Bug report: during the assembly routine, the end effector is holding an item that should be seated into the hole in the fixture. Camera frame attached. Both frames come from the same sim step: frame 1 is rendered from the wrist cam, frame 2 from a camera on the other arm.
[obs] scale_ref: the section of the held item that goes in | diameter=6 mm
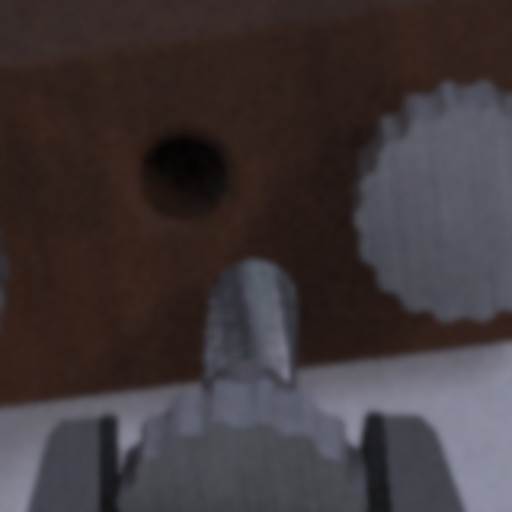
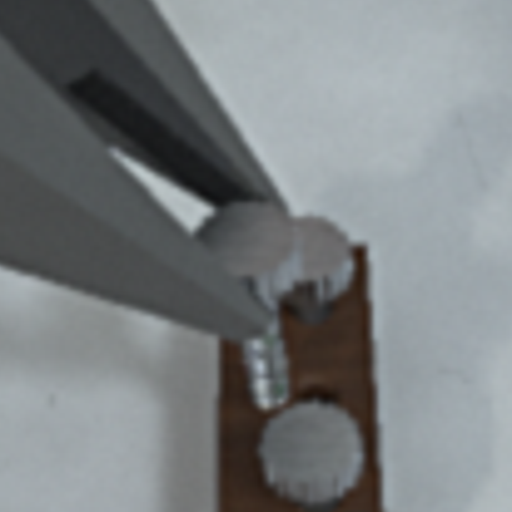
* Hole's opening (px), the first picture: (183, 183)
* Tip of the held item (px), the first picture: (252, 299)
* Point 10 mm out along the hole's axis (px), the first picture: (177, 234)
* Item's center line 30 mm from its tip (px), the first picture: (243, 501)
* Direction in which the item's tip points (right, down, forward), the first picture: [0.05, -0.50, 0.86]
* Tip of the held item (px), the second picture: (269, 392)
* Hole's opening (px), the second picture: (314, 396)
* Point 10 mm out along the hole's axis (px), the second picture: (309, 357)
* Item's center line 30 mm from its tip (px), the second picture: (248, 261)
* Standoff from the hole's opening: 7.1 mm
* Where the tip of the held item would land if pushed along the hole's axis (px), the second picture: (274, 418)
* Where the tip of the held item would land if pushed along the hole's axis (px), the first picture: (253, 260)
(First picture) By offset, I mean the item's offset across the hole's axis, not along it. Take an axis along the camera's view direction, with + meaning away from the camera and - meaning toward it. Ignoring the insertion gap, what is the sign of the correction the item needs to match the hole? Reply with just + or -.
-
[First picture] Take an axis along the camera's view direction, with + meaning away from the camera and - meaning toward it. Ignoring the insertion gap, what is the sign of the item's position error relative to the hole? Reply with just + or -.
+
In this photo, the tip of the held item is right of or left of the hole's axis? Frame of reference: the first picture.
Right
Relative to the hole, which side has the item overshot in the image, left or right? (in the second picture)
Left
